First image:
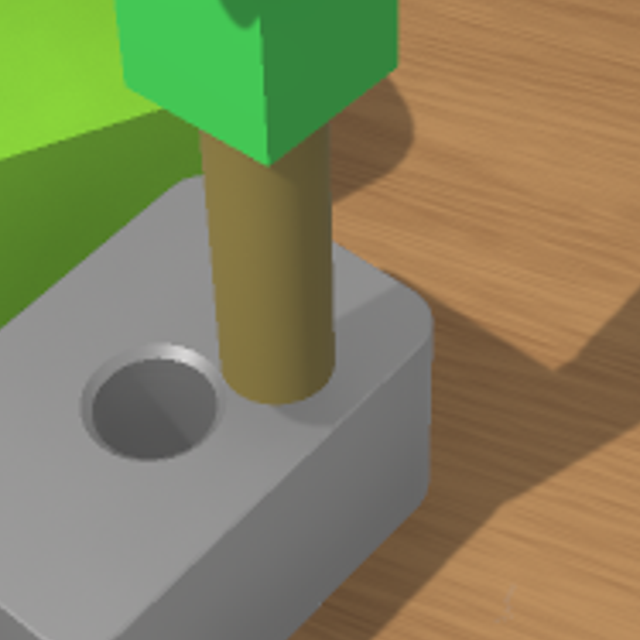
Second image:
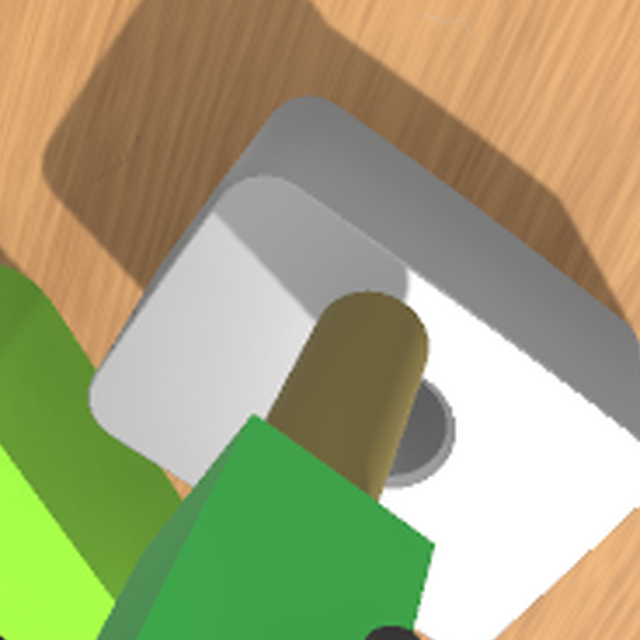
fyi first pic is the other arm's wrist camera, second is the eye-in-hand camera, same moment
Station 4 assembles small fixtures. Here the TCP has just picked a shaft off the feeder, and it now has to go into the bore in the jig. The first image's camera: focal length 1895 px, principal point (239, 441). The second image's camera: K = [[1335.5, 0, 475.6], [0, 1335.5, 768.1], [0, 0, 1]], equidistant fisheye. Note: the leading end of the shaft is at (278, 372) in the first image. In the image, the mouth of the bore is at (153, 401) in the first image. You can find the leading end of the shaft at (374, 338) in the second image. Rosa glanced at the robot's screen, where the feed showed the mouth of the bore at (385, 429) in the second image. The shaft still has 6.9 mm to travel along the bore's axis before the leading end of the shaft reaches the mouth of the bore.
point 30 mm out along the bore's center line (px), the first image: (130, 265)
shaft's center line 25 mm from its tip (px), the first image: (270, 242)
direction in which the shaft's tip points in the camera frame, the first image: [0.05, 0.65, 0.76]
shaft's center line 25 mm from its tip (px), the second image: (336, 424)
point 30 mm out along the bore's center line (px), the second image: (363, 541)
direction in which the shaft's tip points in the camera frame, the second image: [0.12, -0.69, 0.72]
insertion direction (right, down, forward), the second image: [0.04, -0.69, 0.72]
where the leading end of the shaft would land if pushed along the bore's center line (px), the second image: (379, 317)
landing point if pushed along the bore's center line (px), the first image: (280, 401)
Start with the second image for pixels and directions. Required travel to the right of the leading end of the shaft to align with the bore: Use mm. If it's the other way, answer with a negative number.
+4.3
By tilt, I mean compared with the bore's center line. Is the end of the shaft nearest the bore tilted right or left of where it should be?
right
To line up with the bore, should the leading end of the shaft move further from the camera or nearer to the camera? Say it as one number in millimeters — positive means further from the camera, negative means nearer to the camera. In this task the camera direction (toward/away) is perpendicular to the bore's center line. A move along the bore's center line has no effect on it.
+18.0
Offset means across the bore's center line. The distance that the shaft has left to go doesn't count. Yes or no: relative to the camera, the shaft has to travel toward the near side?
No
